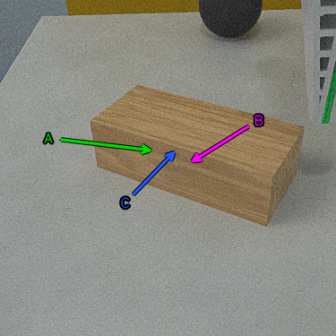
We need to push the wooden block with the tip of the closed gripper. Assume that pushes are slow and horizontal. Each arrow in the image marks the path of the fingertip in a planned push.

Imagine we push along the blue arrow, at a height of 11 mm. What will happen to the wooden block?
It slides, and turns clockwise by about 25° (seen from above).
